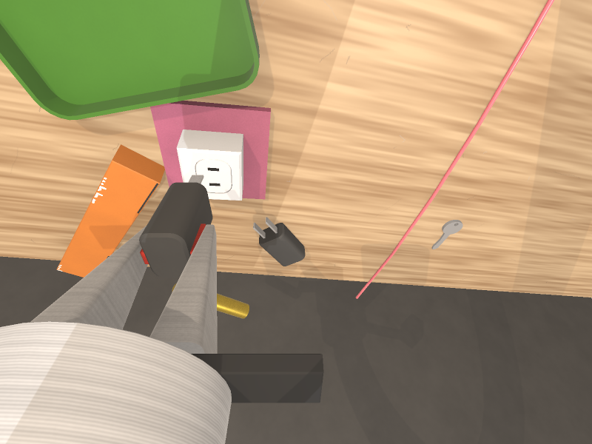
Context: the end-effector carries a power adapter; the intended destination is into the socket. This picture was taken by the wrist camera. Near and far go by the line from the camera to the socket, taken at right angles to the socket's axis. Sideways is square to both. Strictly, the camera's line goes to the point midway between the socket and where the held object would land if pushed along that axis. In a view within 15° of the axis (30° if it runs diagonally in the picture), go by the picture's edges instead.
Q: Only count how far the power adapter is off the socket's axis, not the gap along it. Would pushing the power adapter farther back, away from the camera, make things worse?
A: No
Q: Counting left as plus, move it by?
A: -6.9 mm
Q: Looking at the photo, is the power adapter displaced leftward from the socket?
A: Yes
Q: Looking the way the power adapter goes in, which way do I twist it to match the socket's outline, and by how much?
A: Clockwise, 6.9°
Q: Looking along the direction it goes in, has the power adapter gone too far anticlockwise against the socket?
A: Yes
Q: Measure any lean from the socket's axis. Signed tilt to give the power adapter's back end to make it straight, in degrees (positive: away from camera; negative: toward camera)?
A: +6.9°
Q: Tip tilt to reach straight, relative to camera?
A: 6.9° toward the camera.
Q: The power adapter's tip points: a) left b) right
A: b
